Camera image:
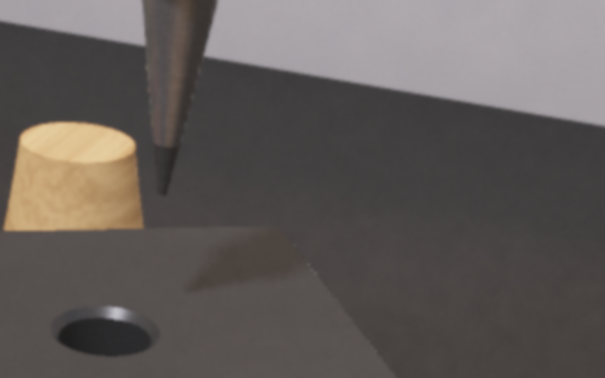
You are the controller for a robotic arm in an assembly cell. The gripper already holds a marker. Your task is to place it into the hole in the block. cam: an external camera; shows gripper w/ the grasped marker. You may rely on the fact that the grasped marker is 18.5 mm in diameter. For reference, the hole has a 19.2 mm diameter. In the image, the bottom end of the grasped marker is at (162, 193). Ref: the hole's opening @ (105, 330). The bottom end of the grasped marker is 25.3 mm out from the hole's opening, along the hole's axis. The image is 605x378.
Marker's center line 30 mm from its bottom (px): (175, 43)
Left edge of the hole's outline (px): (58, 327)
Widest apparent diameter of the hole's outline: 93 px
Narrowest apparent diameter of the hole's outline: 42 px
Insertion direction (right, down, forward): [-0.10, 0.82, 0.56]
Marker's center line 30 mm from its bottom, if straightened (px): (173, 42)
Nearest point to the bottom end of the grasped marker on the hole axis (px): (111, 213)
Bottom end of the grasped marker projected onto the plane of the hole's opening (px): (154, 307)
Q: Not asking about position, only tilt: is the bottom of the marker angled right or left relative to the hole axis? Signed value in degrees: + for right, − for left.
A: -1
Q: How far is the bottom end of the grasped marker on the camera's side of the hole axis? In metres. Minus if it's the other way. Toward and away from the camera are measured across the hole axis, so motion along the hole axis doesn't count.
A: -0.0127
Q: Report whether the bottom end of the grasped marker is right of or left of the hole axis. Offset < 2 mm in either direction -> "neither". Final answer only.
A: Right
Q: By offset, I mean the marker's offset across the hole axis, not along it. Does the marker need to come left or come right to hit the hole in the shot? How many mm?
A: Left, 9.9 mm
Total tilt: 1°
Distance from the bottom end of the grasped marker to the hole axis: 0.0161 m
